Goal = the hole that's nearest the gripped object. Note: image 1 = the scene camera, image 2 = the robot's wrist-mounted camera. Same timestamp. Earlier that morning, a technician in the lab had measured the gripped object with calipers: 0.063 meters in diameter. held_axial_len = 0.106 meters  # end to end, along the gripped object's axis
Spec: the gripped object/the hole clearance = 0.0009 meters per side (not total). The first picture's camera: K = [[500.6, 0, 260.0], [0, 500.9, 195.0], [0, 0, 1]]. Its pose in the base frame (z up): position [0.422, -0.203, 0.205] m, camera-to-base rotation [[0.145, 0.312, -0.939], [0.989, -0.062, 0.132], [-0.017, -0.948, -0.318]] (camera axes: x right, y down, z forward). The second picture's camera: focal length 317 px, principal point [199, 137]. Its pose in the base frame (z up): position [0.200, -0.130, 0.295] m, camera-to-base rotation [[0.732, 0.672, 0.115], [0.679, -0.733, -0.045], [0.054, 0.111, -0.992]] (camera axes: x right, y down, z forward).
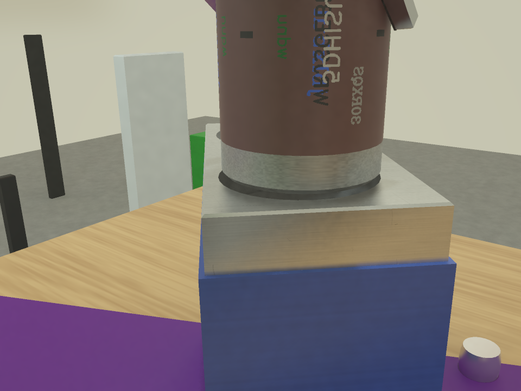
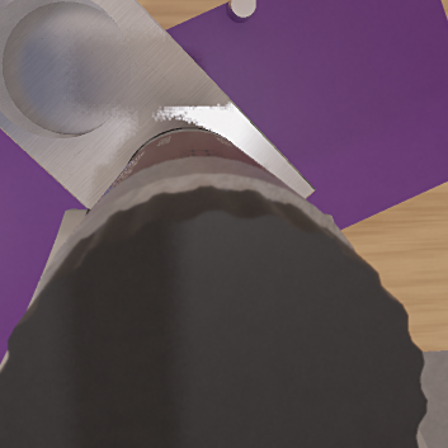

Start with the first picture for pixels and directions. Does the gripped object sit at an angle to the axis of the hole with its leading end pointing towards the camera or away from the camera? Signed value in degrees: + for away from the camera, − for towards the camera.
0
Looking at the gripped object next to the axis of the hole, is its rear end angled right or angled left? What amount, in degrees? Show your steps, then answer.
Leading end at [300, 170]
50 mm back along its center line: [302, 40]
If it were straight, that would be at [301, 40]
The difference has a component of 1.1 px right
At about 2.7 px/mm, that's 1.1 / 2.7 = 0.4 mm
Its rear end leans asin(0.4 / 50) = 0° that way
=> 0°
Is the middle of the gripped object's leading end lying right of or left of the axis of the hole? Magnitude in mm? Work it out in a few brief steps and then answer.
Leading end at [300, 170], hole at [298, 174]
Gap along the axis ≈ 1.4 mm
Pushed straight in, it lands at [300, 173]
Its miss has a component of 1.6 px right
Scale that way ≈ 2.48 px/mm
Offset = 1.6 / 2.48 = 0.6 mm
=> 0.6 mm right
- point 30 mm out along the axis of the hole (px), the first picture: [299, 99]
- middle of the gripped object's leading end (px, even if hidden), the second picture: [189, 195]
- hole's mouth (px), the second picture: [188, 195]
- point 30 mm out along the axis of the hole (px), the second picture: [190, 218]
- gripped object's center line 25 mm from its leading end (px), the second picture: [192, 213]
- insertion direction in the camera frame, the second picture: [-0.05, -0.11, 0.99]
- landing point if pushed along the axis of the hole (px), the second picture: [189, 194]
